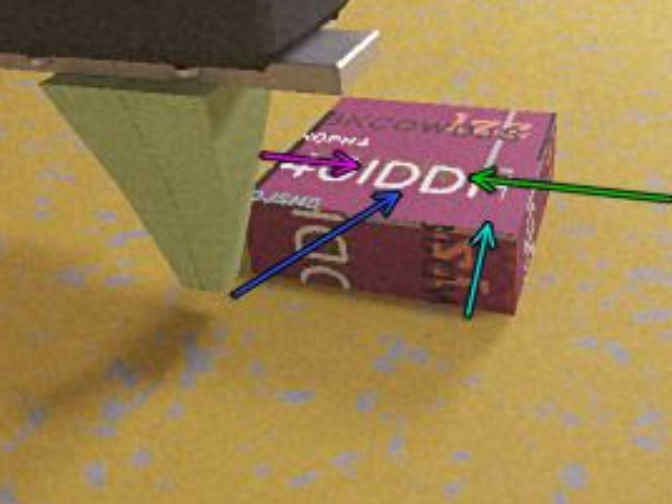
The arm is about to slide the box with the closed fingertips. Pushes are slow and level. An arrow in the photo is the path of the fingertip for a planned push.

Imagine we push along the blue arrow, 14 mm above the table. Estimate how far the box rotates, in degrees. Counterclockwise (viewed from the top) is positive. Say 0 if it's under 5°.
0
